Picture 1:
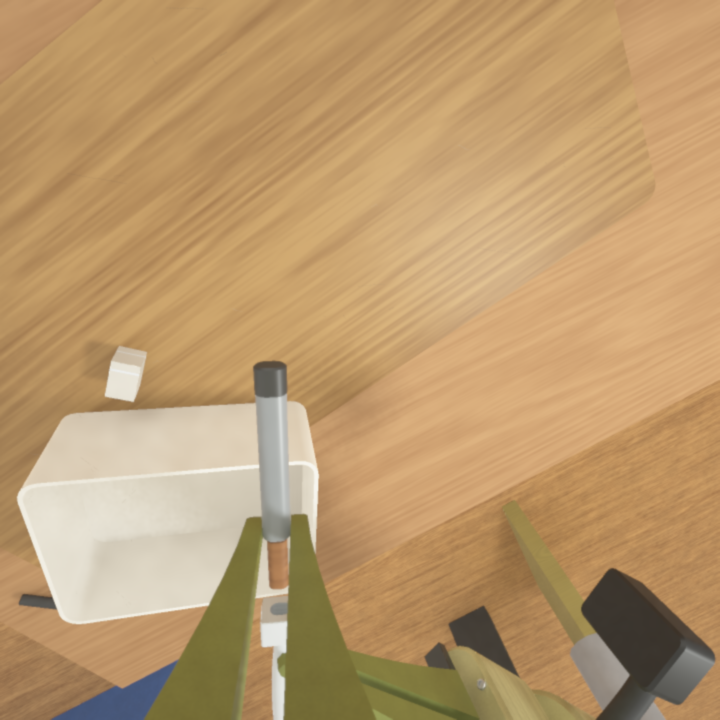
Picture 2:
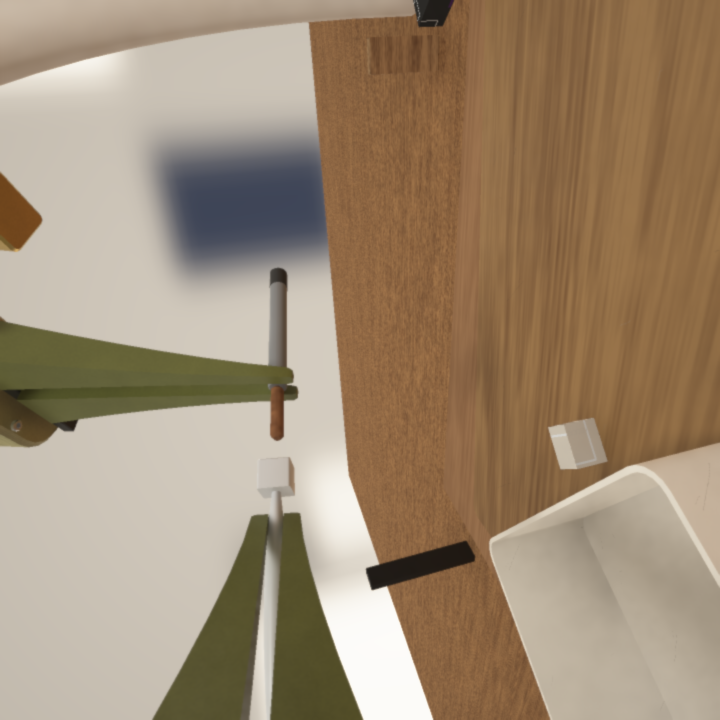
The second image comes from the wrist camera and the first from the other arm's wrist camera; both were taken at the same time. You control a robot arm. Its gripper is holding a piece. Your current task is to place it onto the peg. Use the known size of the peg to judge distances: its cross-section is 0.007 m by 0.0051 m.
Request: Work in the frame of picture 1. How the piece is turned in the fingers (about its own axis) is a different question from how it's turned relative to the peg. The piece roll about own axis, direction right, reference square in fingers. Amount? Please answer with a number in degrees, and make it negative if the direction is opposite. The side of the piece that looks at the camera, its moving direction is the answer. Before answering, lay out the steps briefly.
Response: Across its leading end, its midline runs from (261, 610) to (299, 607)
Square in the fingers, that would run from (261, 612) to (299, 605)
So it's rolled about 7° left
So: -7

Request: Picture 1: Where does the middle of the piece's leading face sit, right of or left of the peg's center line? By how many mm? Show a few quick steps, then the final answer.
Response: Leading end at (280, 608), peg at (279, 586)
Gap along the axis ≈ 10.1 mm
Pushed straight on, it lands at (279, 586)
Its miss has a component of 0.5 px right
Scale that way ≈ 2.86 px/mm
Offset = 0.5 / 2.86 = 0.2 mm
So: 0.2 mm right

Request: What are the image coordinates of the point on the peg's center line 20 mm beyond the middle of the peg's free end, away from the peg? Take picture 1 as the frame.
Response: (280, 629)

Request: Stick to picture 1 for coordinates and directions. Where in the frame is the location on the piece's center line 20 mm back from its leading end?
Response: (282, 649)

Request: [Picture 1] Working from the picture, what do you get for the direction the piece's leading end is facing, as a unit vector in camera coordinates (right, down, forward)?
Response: [0.02, -0.95, -0.32]

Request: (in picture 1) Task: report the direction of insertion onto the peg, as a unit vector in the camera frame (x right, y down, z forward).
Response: [0.02, -0.95, -0.31]

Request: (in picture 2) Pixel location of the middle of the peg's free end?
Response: (277, 438)

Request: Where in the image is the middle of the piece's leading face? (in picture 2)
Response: (276, 463)

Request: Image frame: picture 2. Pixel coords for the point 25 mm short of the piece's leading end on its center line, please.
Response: (276, 533)

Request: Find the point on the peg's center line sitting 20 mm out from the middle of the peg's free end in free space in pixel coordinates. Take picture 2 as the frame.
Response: (276, 490)

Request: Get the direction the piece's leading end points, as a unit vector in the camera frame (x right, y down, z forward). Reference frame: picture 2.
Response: [-0.08, -0.86, 0.51]

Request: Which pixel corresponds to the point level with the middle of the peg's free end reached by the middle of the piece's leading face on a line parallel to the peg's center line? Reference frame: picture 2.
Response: (276, 438)

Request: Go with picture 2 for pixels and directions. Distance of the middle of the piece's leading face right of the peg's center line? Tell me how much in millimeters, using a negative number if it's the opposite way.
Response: 0.0
